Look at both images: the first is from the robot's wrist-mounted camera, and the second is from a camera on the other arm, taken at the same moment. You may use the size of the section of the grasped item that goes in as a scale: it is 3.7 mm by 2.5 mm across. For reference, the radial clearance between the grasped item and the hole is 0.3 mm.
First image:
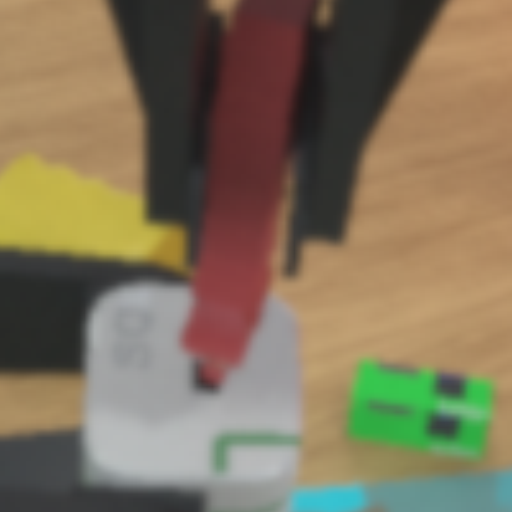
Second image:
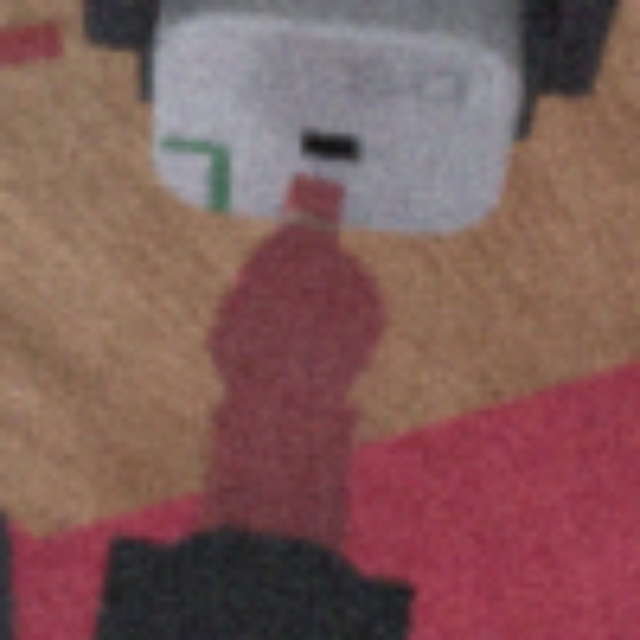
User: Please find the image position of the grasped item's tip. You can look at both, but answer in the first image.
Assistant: (217, 368)

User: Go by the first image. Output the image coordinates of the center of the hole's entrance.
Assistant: (205, 376)

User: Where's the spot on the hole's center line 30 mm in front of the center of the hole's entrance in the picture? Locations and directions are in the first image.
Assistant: (219, 199)

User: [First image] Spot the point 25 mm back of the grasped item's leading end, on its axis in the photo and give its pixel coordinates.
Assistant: (240, 227)

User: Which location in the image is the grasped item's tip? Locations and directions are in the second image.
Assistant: (315, 186)

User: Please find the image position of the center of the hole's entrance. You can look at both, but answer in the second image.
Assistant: (331, 147)

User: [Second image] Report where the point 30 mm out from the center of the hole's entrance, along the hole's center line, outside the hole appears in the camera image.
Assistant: (291, 529)

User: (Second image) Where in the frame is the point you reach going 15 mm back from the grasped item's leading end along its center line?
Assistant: (290, 373)

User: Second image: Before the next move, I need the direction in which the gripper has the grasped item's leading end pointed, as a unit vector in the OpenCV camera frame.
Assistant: [0.08, -0.81, 0.59]

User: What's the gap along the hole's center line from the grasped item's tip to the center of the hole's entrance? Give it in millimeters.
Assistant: 3 mm

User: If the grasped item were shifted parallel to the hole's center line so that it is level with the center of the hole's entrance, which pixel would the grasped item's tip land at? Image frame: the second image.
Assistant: (318, 155)

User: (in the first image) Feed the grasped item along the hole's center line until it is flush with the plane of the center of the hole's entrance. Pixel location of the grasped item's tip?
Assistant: (216, 382)

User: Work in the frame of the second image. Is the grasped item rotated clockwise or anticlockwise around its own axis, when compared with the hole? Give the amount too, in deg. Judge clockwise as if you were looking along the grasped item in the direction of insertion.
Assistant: Unclear from this view: somewhere between 27° clockwise and 9° anticlockwise. A closer look or another angle would help.

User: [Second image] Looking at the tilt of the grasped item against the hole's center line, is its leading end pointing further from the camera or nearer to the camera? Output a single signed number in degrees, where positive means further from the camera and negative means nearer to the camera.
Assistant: -2

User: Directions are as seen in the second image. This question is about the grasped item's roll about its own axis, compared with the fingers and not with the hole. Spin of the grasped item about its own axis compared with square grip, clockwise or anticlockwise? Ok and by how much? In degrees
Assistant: Unclear from this view: somewhere between 21° clockwise and 14° anticlockwise. I'd look again from closer, or from another side.

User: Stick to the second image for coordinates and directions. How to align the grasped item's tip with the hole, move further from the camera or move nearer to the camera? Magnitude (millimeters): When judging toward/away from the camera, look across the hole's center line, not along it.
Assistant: 1 mm nearer
